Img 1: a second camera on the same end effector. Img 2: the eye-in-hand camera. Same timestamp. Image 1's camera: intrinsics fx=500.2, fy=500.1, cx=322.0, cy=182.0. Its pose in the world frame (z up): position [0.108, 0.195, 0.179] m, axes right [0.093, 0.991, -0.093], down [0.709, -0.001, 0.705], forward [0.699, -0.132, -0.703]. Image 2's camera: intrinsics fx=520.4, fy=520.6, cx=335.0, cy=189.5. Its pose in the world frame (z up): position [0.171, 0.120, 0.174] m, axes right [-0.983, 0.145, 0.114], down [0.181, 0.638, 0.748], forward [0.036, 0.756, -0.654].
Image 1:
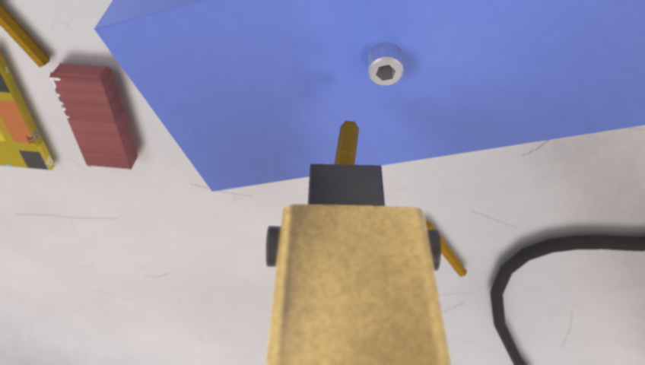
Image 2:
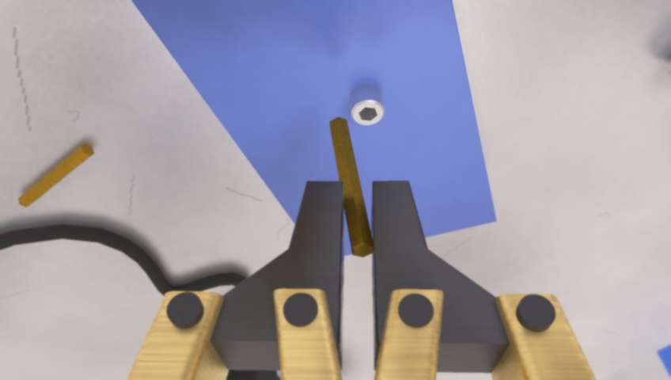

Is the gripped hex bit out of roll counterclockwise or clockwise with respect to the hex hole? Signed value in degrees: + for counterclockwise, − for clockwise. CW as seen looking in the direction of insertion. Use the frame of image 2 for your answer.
-18
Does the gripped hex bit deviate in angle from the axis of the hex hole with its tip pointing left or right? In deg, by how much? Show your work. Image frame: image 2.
Tip at [338, 123]
30 mm back along its center line: [362, 248]
If it were straight, that would be at [346, 256]
The difference has a component of 17.0 px right
At about 6.48 px/mm, that's 17.0 / 6.48 = 2.6 mm
Its back end leans asin(2.6 / 30) = 5° that way, so its tip points left
Final answer: 5 deg left
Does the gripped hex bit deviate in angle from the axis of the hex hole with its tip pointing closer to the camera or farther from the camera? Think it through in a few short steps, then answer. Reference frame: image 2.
Tip at [338, 123]
30 mm back along its center line: [362, 248]
If it were straight, that would be at [346, 256]
The difference has a component of 5.7 px closer to the camera
At about 3.52 px/mm, that's 5.7 / 3.52 = 1.6 mm
Its back end leans asin(1.6 / 30) = 3° that way, so its tip points farther from the camera
Final answer: Farther
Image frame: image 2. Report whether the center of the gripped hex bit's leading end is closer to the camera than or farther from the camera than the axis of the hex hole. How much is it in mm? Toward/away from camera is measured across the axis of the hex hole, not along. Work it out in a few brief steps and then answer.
Image 2: tip at [338, 123], hex hole at [368, 114]
Image 1: tip at [349, 126], hex hole at [385, 72]
Let g be the gap along the axis, d the offset away from image 2's camera, and s the offset to the right in image 2
s ≈ -6.2 mm
In image 2 it looks 1.1 mm out along the axis: 0.68 g + 0.74 d + 0.03 s = 1.1
In image 1 it looks -7.5 mm across the axis (right is positive): 1.0 d + 0.06 s = -7.5
Solving: g = 9.6 mm, d = -7.1 mm
Final answer: 7.1 mm closer
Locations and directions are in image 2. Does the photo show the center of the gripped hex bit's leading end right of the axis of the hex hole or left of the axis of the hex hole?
Left
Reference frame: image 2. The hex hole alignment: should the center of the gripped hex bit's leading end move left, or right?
Right
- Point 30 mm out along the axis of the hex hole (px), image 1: [388, 183]
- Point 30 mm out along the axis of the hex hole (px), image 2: [381, 228]
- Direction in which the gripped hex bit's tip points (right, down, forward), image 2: [-0.12, -0.72, 0.68]
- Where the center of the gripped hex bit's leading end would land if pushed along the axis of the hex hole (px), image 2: [336, 91]
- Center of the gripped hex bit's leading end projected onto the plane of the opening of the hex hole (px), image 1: [351, 96]
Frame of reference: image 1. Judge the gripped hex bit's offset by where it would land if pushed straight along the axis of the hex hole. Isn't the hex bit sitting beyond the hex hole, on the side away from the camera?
Yes
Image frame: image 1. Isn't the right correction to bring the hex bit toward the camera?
Yes
